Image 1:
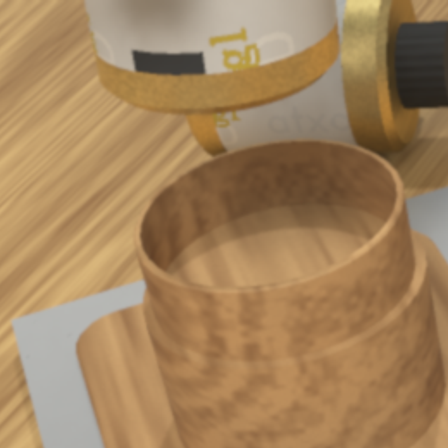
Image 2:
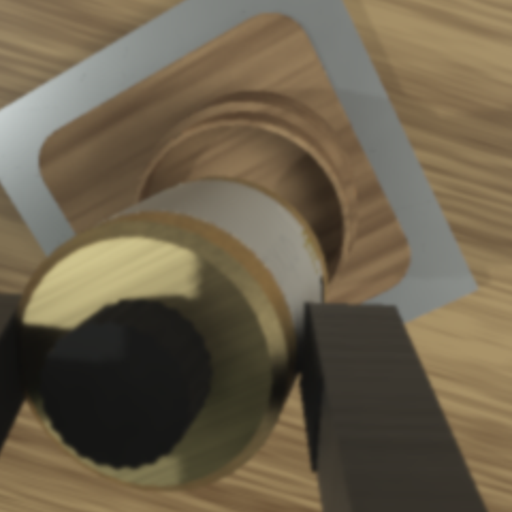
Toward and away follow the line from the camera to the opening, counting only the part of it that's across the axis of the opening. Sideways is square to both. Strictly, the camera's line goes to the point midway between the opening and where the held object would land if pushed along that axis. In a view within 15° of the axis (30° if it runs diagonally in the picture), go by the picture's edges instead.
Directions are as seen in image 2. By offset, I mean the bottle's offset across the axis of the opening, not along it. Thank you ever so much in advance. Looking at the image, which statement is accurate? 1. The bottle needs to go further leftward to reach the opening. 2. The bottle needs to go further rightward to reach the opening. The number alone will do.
1

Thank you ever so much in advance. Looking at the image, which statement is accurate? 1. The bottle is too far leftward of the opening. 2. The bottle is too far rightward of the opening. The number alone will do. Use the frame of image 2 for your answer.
2

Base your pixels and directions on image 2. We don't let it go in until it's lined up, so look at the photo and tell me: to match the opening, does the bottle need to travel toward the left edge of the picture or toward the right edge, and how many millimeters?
Toward the left edge, 1 mm

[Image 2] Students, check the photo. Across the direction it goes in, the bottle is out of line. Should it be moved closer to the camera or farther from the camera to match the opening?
Closer

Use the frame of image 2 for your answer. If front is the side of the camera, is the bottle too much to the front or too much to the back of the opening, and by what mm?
Too much to the back, 2 mm.

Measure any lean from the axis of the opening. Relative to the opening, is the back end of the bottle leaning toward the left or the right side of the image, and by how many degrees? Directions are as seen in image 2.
Toward the left side, 7 degrees

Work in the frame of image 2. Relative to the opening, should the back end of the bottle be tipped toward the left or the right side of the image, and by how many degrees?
Toward the right side, 7 degrees
